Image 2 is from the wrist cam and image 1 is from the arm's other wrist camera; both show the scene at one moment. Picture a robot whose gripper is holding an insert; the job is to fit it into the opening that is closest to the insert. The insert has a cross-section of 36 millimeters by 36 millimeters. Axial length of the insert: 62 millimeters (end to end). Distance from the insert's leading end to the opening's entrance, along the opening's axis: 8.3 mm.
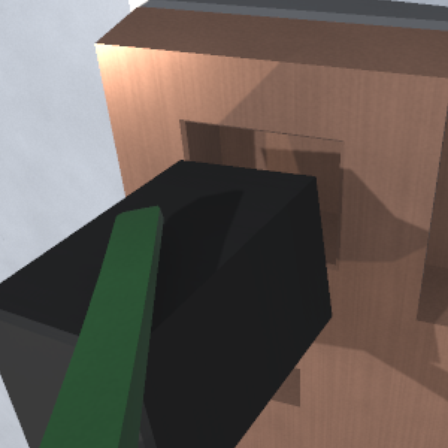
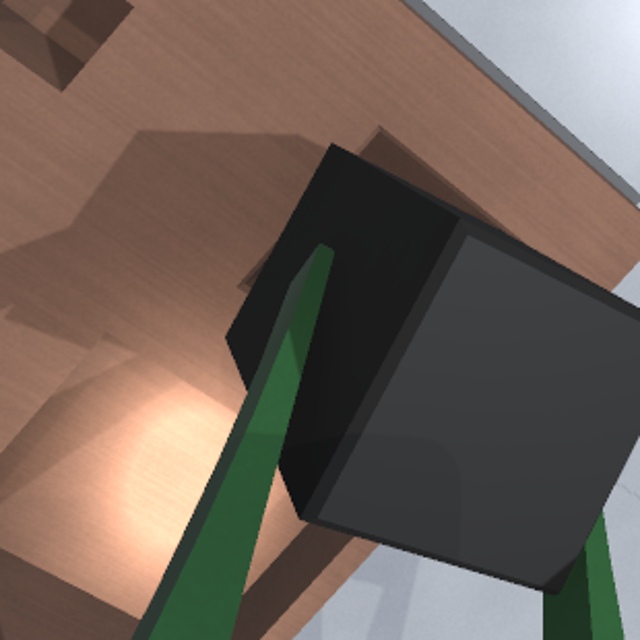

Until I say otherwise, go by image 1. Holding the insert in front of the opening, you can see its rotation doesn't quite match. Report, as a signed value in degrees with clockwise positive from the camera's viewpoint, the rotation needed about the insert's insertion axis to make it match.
+10 degrees
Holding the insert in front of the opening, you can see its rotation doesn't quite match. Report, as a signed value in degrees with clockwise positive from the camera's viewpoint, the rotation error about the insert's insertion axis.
-10 degrees
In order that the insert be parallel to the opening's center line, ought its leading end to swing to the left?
Yes
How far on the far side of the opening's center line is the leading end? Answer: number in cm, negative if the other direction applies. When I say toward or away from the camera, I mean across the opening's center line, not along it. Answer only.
+0.35
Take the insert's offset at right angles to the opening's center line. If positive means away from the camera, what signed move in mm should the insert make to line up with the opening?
-3.5 mm
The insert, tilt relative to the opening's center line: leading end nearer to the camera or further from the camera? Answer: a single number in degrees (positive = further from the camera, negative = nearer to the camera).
+1
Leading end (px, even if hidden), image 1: (257, 234)
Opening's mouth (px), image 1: (262, 198)
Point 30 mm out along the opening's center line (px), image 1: (219, 284)
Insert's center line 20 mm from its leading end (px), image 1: (209, 280)
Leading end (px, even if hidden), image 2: (370, 279)
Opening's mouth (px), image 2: (391, 269)
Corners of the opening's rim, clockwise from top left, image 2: (379, 132), (530, 253), (402, 394), (244, 285)
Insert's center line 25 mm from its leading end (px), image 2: (415, 324)
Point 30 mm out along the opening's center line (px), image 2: (403, 343)
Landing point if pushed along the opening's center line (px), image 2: (368, 261)
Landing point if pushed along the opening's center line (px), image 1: (268, 212)
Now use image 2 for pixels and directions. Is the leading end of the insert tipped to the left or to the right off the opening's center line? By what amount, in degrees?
14° left
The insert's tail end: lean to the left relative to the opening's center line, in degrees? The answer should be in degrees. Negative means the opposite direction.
-14
